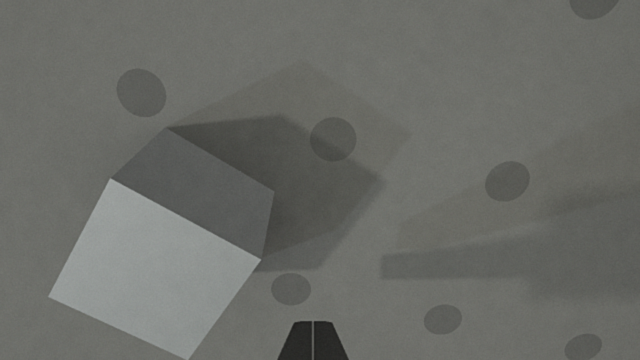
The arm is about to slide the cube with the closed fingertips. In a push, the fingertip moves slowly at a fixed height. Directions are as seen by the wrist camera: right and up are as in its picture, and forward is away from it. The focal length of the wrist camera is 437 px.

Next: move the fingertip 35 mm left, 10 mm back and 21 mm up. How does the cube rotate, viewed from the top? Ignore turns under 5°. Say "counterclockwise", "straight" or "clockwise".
straight
